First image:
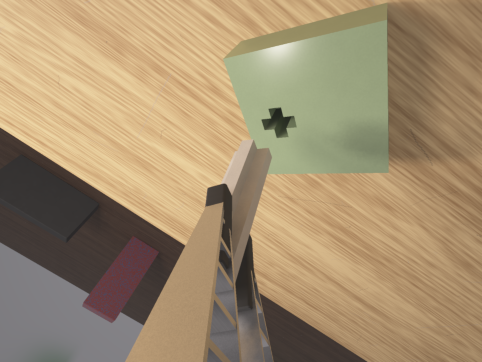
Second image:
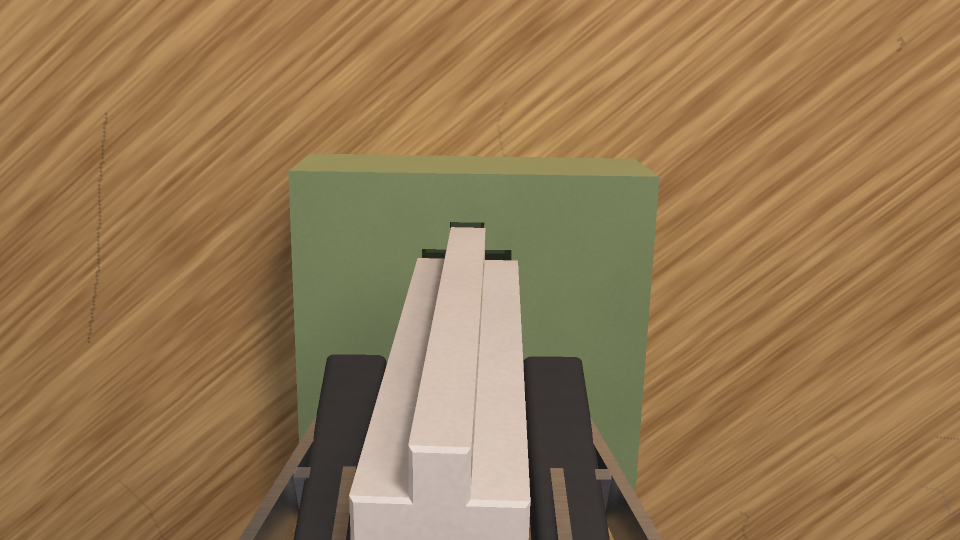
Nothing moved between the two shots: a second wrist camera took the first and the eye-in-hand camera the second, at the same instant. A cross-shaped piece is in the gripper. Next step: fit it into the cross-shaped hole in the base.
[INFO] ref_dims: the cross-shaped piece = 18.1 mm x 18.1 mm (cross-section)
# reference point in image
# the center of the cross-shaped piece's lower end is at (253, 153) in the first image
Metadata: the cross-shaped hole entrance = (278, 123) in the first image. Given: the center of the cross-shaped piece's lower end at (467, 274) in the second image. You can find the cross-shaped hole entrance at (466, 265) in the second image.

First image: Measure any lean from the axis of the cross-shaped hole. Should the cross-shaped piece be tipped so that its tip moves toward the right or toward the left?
Its tip should move toward the right.
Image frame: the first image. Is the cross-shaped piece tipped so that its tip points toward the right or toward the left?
Its tip points toward the left.
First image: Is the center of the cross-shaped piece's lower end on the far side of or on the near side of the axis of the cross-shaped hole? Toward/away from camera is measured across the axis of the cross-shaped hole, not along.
far side
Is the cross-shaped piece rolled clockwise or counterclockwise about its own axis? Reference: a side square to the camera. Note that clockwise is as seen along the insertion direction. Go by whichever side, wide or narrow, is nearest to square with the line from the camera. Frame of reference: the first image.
counterclockwise
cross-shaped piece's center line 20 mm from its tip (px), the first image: (243, 181)
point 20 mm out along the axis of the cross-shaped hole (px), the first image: (268, 144)
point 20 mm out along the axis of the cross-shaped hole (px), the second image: (467, 293)
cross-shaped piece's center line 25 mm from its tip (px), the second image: (461, 330)
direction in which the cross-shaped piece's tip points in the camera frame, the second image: [0.03, -0.33, 0.94]
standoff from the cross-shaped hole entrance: 27.3 mm
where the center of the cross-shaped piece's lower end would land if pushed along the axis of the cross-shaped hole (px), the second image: (466, 239)
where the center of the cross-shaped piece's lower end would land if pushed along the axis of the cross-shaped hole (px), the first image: (268, 124)
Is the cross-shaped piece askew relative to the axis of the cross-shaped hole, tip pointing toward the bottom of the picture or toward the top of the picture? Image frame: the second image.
up
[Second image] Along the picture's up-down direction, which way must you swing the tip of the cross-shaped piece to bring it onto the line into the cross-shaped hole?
Downward
